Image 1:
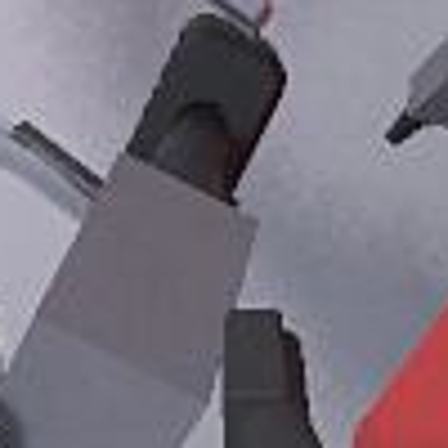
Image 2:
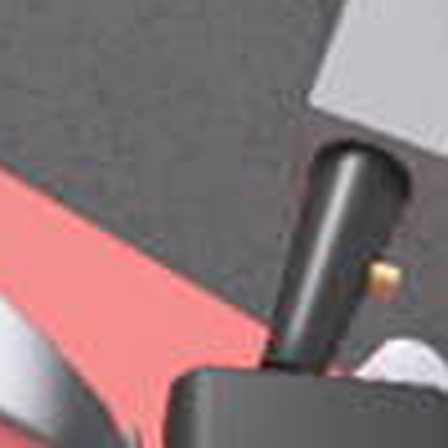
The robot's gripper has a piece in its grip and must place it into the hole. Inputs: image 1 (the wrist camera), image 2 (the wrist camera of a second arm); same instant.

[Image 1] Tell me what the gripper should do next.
Swing the piece's tail end 8.7° to the right and 15.7° toward the top of the picture, pivoting on its tip. Then slide it straight in.
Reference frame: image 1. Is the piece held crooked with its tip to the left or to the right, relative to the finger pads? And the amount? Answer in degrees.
right, 9.4°
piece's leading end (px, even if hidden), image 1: (202, 133)
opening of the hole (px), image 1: (203, 130)
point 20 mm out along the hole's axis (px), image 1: (202, 152)
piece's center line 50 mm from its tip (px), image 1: (134, 304)
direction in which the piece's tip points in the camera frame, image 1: [0.28, -0.42, 0.86]
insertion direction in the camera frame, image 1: [0.14, -0.17, 0.98]
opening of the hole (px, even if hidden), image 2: (287, 403)
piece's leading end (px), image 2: (288, 382)
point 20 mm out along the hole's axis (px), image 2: (286, 272)
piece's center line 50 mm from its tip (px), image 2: (391, 97)
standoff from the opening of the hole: 0.0031 m
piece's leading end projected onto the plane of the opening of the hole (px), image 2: (288, 403)
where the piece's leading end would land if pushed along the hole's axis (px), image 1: (202, 130)
